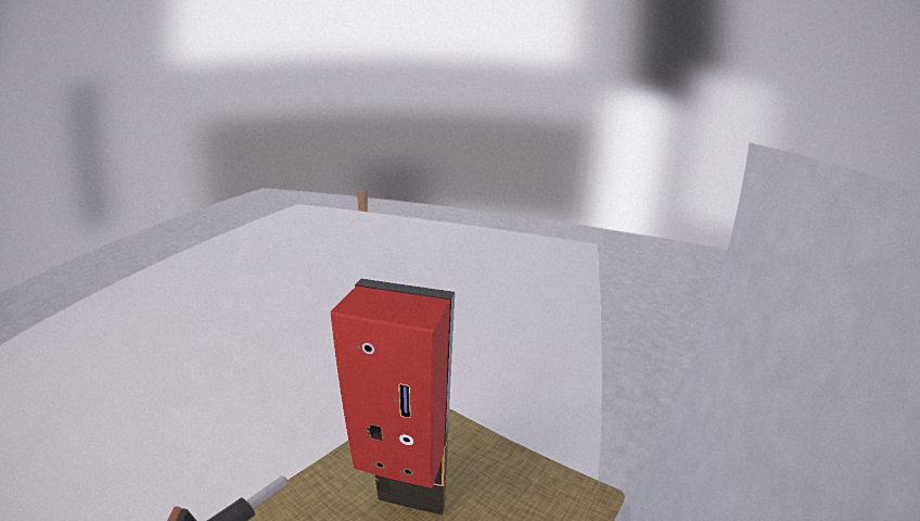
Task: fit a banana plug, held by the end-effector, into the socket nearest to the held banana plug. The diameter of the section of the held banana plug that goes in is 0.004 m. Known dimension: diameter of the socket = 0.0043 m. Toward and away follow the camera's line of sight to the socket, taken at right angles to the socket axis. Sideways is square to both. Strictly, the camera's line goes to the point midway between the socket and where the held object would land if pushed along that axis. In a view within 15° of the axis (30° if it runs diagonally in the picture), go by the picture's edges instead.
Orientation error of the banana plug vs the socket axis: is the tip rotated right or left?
Right

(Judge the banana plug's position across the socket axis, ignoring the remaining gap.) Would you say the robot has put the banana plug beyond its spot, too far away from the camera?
No

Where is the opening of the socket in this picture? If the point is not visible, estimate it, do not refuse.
[368, 348]

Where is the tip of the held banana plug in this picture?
[285, 479]

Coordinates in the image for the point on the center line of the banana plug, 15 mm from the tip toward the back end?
[254, 501]

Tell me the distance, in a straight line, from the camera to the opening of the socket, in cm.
20.9 cm

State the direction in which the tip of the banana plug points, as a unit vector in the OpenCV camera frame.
[0.46, -0.21, 0.86]

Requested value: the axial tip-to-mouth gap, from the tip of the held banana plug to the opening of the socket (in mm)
87.7

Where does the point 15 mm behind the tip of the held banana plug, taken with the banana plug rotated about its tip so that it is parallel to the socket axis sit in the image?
[264, 510]

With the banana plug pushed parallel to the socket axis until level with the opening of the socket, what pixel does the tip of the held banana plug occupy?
[375, 349]
